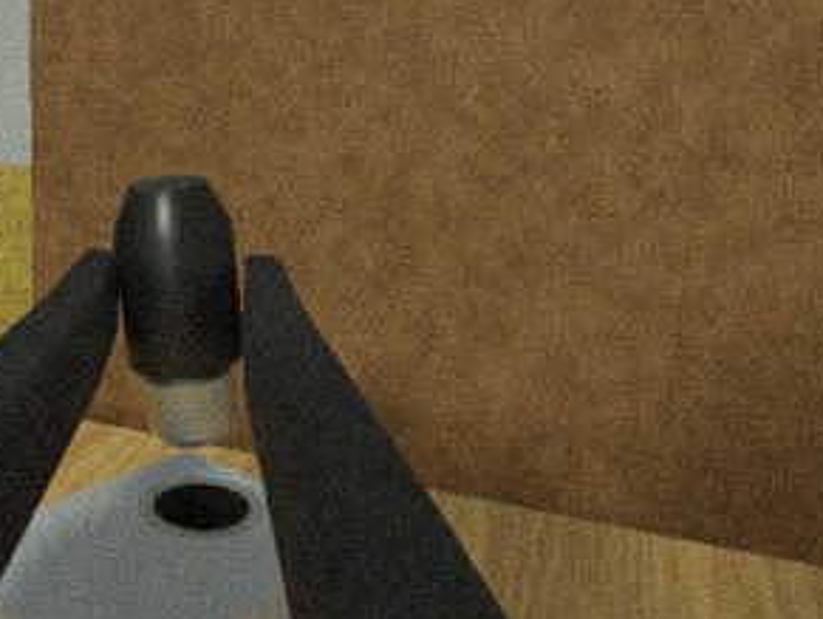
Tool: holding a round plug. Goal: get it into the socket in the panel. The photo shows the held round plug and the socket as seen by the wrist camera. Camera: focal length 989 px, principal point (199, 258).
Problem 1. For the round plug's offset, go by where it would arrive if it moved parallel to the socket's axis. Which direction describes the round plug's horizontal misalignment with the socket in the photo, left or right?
Left

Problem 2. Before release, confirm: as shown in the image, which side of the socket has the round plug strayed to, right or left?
Left

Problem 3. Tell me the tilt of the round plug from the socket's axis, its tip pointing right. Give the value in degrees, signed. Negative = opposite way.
+7

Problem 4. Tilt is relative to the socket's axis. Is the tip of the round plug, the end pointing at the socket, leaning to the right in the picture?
Yes

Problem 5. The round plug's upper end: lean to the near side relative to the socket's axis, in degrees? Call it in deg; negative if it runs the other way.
+1

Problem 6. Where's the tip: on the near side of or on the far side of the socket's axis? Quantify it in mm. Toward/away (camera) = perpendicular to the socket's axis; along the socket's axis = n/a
Far side, 8 mm

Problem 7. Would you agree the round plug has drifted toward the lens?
No
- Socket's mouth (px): (201, 506)
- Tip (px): (195, 433)
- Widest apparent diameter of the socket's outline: 97 px
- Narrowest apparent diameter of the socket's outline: 48 px
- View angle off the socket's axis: 61°
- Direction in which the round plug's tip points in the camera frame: [0.10, 0.96, 0.26]
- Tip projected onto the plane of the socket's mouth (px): (193, 483)
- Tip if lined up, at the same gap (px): (203, 454)
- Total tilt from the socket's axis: 7°
